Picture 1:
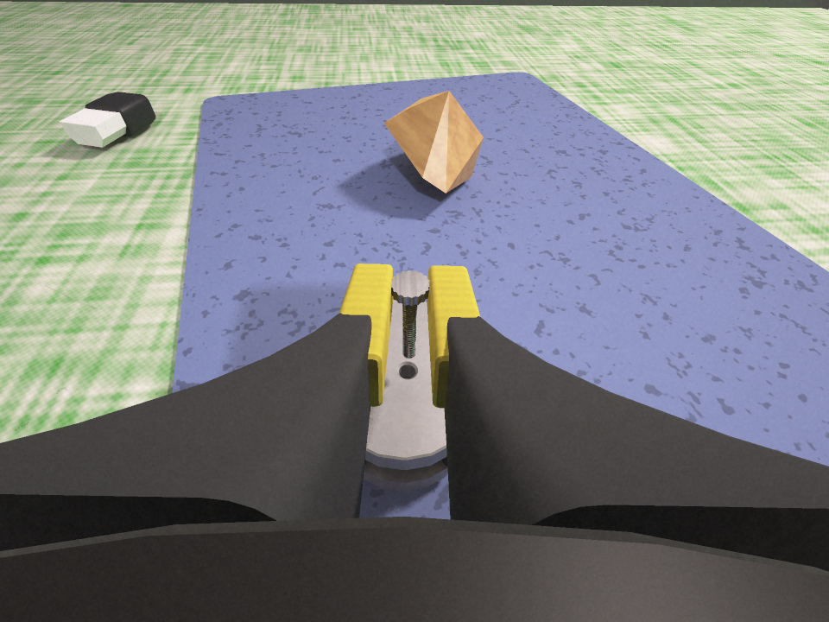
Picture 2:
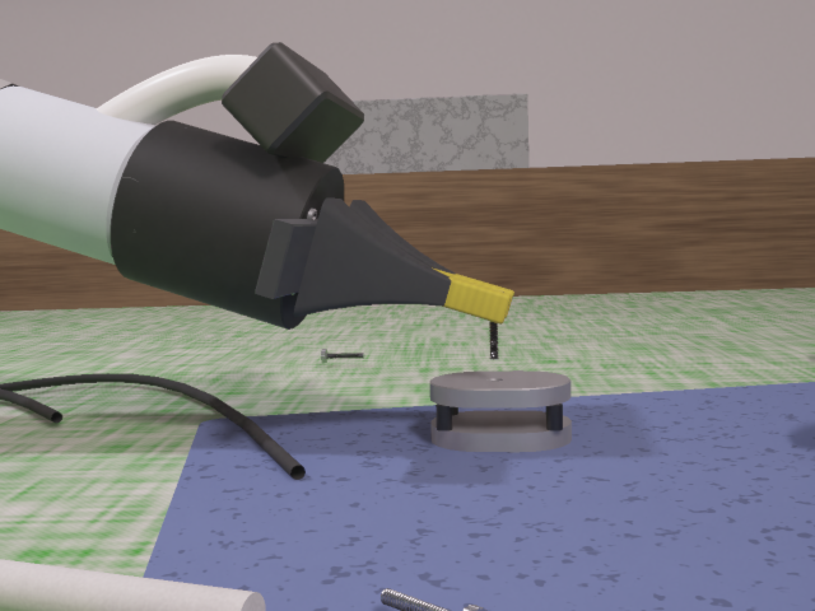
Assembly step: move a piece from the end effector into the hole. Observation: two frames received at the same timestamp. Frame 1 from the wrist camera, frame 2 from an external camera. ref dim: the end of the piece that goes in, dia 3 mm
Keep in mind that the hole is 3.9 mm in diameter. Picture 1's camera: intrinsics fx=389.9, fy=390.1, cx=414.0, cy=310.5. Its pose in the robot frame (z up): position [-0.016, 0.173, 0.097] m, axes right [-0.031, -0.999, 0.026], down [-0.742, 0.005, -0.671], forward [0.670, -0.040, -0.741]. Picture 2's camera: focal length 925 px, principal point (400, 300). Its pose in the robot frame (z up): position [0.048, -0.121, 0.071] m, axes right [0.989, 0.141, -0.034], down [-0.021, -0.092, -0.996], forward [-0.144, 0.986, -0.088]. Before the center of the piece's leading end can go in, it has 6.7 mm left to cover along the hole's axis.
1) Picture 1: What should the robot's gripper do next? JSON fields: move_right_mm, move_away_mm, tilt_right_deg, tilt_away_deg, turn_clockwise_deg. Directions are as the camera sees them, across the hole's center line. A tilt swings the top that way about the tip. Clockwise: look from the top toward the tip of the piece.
{"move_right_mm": -0.4, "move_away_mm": 0.0, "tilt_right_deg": 0, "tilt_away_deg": 0, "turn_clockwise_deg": 0}
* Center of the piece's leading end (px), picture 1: (409, 353)
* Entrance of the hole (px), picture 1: (407, 370)
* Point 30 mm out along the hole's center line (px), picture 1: (409, 276)
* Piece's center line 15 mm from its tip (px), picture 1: (409, 307)
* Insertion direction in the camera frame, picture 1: [-0.03, 0.67, 0.74]
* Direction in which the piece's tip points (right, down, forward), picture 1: [-0.02, 0.67, 0.74]
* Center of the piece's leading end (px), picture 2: (494, 359)
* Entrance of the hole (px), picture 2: (494, 379)
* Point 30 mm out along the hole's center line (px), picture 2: (492, 285)
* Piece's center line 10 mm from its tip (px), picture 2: (493, 327)
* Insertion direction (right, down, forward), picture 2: [0.03, 1.00, 0.09]
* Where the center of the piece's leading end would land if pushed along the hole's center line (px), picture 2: (494, 380)
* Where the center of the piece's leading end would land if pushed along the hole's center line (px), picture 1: (408, 370)
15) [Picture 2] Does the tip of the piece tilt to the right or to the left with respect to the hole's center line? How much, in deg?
0°
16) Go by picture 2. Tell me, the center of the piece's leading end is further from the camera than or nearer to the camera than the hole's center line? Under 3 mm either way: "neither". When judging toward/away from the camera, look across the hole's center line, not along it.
neither
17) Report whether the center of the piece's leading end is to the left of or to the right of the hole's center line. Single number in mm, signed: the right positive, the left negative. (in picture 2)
0.0
